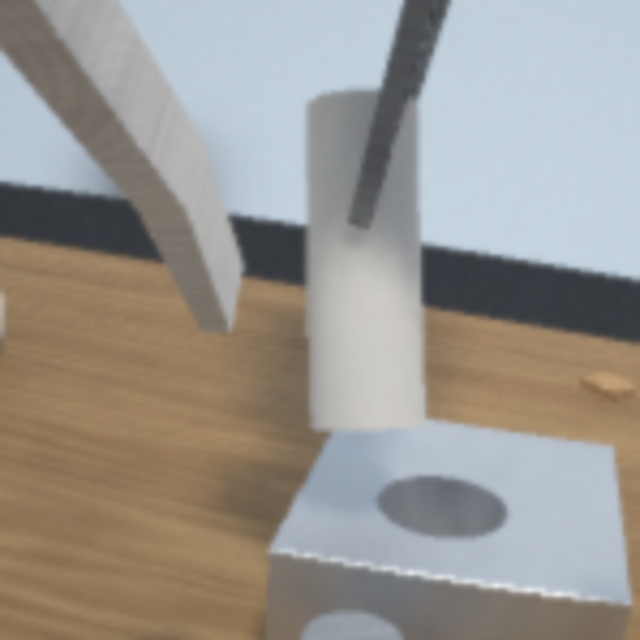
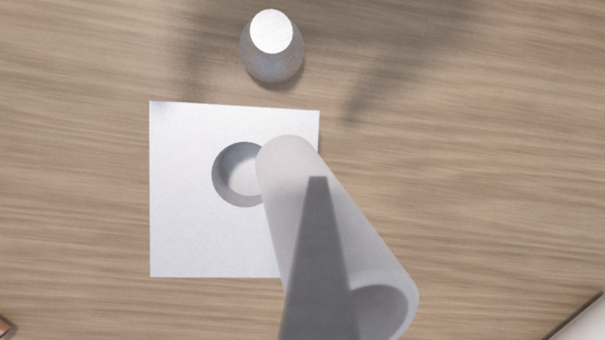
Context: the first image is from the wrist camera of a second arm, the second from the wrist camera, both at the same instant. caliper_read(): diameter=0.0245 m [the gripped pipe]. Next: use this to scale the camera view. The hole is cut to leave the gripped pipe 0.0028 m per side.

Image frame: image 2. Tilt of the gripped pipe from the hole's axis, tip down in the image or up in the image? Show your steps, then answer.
Tip at (286, 164)
50 mm back along its center line: (327, 251)
If it were straight, that would be at (296, 186)
The difference has a component of 69.3 px down in the image
At about 4.23 px/mm, that's 69.3 / 4.23 = 16.4 mm
Its rear end leans asin(16.4 / 50) = 19° that way, so its tip points up in the image
Answer: up

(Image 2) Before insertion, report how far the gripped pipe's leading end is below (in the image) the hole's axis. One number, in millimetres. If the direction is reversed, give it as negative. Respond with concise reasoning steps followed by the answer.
Tip at (286, 164), hole at (245, 175)
Gap along the axis ≈ 19.9 mm
Pushed straight in, it lands at (284, 160)
Its miss has a component of 14.5 px up in the image
Scale that way ≈ 2.2 px/mm
Offset = 14.5 / 2.2 = 6.6 mm
Answer: -6.6

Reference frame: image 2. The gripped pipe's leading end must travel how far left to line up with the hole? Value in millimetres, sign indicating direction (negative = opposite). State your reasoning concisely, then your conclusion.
Tip at (286, 164), hole at (245, 175)
Gap along the axis ≈ 19.9 mm
Pushed straight in, it lands at (284, 160)
Its miss has a component of 39.8 px right
Scale that way ≈ 2.23 px/mm
Offset = 39.8 / 2.23 = 17.8 mm
Answer: 17.8

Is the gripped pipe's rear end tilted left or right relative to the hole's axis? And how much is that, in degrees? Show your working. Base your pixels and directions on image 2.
Tip at (286, 164)
50 mm back along its center line: (327, 251)
If it were straight, that would be at (296, 186)
The difference has a component of 33.2 px right
At about 4.32 px/mm, that's 33.2 / 4.32 = 7.7 mm
Its rear end leans asin(7.7 / 50) = 9° that way, so its tip points left
Answer: right, 9 deg
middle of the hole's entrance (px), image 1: (442, 505)
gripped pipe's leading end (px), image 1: (368, 426)
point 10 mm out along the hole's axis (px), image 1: (447, 465)
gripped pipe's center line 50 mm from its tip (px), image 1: (362, 191)
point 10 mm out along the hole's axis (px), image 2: (243, 178)
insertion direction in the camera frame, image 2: [-0.09, -0.12, 0.99]
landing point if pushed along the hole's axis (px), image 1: (360, 508)

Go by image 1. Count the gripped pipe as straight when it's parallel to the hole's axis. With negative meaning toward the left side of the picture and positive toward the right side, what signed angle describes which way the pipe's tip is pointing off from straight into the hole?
+8°

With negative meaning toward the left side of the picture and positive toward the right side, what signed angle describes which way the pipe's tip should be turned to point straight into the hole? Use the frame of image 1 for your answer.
-8°
